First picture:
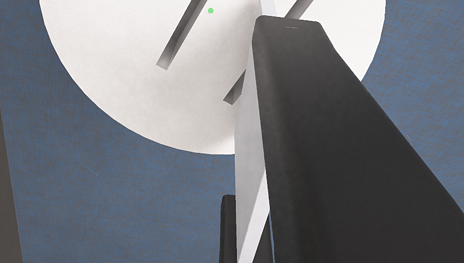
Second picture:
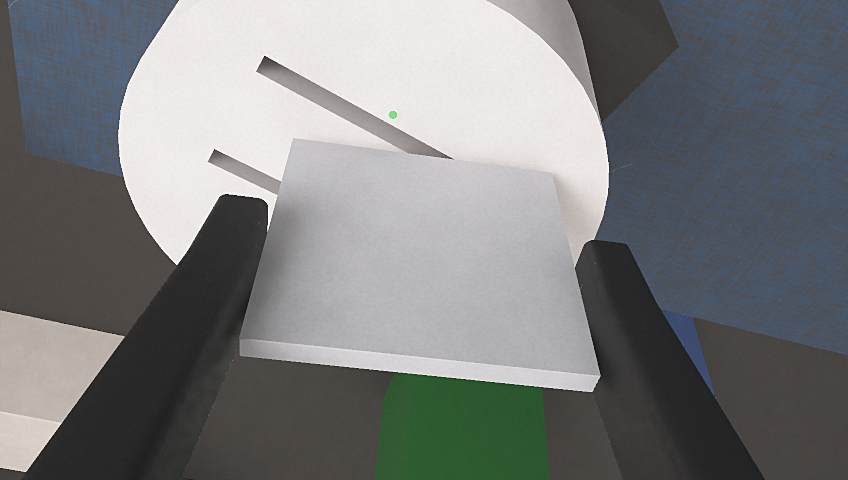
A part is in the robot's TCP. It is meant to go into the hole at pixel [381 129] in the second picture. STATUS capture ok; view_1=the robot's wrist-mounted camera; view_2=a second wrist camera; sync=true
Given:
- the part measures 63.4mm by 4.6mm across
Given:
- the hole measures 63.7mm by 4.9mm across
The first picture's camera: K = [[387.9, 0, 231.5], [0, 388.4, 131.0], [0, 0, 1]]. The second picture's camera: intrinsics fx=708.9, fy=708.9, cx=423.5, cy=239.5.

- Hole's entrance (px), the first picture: [270, 46]
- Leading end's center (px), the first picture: [250, 73]
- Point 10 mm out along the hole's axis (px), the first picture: [270, 59]
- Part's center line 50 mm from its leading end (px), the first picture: [258, 169]
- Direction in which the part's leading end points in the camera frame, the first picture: [-0.01, -0.68, 0.73]
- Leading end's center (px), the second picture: [423, 162]
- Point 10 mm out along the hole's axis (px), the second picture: [377, 154]
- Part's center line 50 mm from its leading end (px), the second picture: [422, 309]
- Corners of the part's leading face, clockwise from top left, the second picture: [293, 137], [551, 172], [546, 187], [292, 153]
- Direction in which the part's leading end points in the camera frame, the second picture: [0.00, -0.64, 0.77]
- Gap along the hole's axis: 3.3 mm
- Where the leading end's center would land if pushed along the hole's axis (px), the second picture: [423, 154]
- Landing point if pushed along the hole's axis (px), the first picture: [251, 69]
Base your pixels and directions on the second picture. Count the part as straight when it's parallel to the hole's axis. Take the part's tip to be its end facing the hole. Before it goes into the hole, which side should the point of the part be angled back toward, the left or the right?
It should be angled back toward the right.
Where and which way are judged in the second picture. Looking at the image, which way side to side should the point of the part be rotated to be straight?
Right
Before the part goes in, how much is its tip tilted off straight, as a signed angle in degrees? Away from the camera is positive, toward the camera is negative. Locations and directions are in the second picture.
+4°
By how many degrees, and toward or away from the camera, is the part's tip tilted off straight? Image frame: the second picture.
4 degrees, away from the camera.
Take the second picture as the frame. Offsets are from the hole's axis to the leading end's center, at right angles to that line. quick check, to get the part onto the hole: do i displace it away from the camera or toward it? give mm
toward the camera, 6.0 mm
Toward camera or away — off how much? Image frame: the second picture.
6.0 mm away from the camera.
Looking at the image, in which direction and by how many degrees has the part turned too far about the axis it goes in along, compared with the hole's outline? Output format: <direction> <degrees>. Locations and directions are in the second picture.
counterclockwise 24
